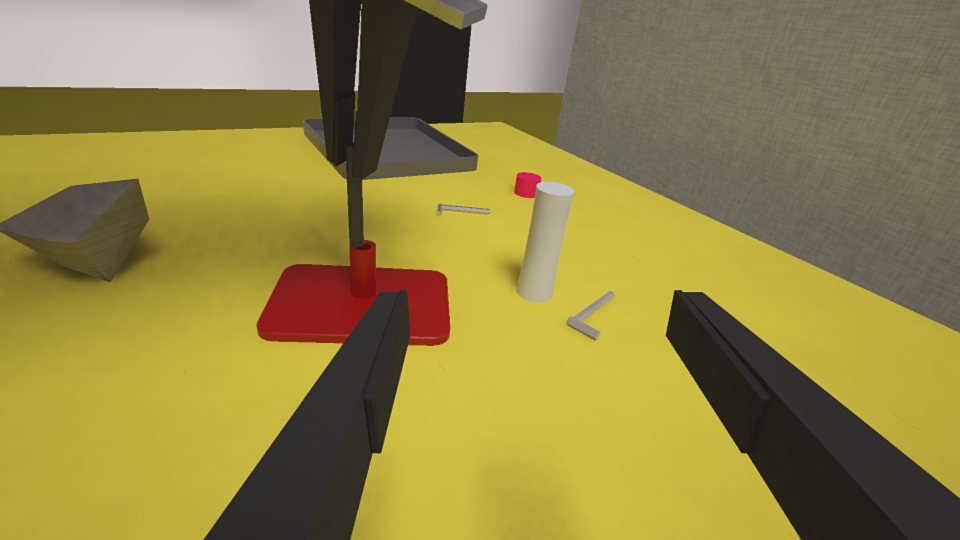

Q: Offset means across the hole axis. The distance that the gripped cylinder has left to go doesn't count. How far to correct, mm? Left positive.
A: -3 mm
